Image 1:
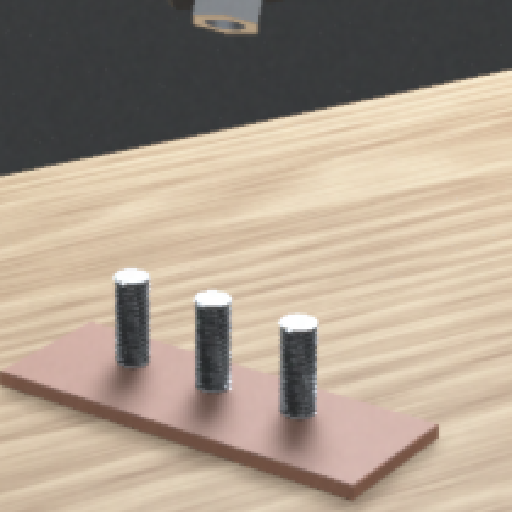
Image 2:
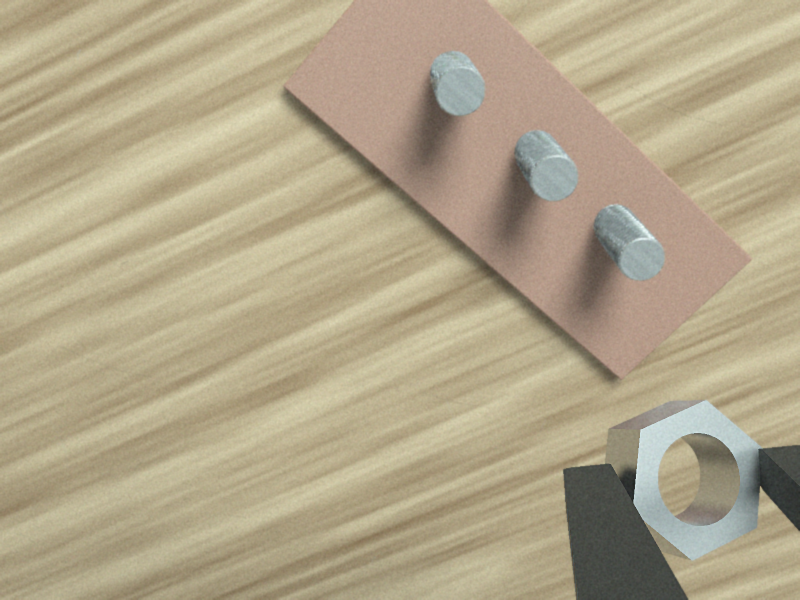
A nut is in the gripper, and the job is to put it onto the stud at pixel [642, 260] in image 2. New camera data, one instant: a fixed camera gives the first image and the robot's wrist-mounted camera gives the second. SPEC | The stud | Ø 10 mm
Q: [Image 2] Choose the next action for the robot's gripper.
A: Swing the nut's back end 13° left and 28° down in the image, pivoting on its leading end. Move the nut 19.3 mm right. Then push it straight on.
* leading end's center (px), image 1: (225, 24)
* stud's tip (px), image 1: (298, 322)
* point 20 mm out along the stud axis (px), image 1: (299, 251)
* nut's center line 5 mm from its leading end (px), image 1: (227, 5)
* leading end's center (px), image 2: (662, 474)
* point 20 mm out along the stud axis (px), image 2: (670, 294)
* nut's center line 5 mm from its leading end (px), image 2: (683, 477)
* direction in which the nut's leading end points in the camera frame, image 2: [-0.23, 0.12, 0.97]
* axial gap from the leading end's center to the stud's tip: 82.4 mm
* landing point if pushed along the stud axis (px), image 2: (550, 258)
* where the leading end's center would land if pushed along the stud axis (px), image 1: (223, 324)
